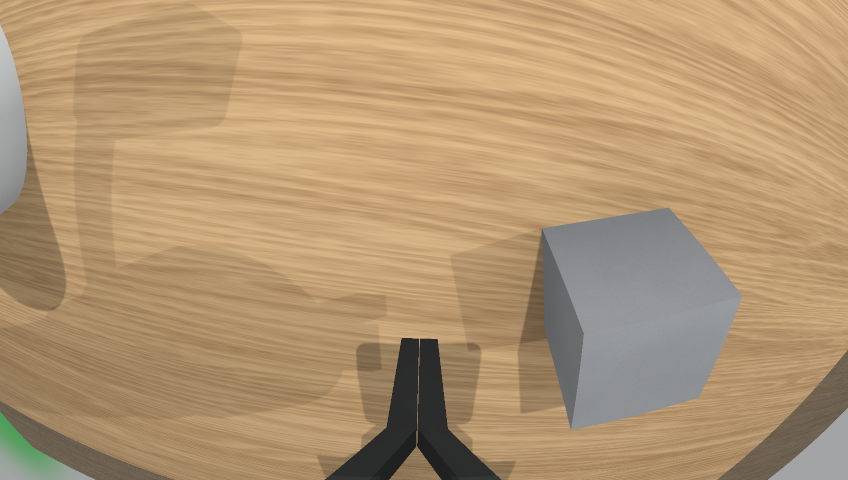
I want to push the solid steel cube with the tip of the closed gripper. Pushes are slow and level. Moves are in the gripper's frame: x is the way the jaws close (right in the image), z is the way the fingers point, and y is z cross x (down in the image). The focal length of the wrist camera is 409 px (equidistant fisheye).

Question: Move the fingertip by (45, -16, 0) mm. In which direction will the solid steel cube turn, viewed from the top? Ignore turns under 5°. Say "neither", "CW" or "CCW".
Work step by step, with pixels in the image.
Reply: The push goes from (419, 349) to (589, 309).
In the image, it goes mostly right.
The center of mass is at (627, 316). Projected to the push's height, it's at (631, 325).
The push's line passes above the center of mass.
Pushing right, above the center of mass, turns it clockwise.
Answer: CW

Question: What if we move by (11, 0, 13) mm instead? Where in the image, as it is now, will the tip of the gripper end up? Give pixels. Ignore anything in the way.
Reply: (455, 318)

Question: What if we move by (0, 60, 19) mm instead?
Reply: (417, 409)
